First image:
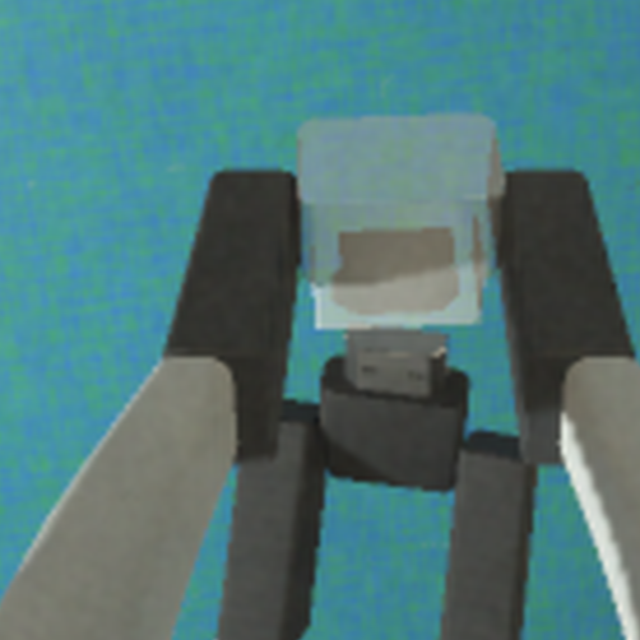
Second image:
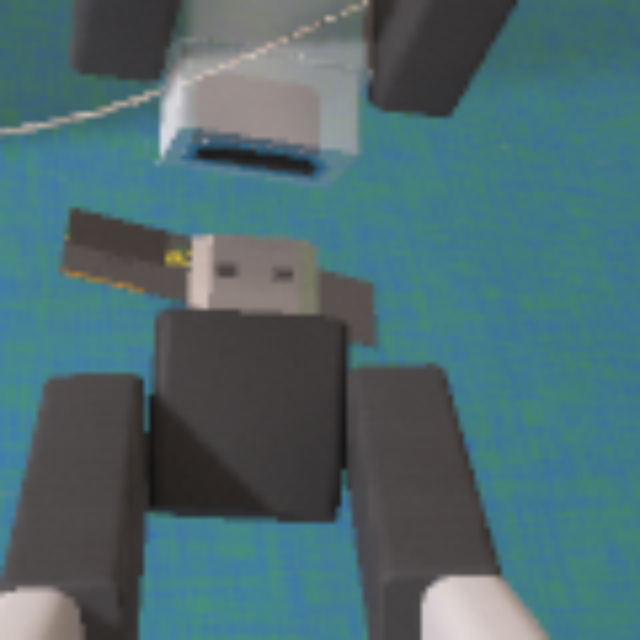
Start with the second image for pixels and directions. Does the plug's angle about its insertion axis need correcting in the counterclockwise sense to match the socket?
No.
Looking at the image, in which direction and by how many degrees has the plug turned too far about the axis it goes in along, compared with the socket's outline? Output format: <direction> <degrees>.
counterclockwise 12
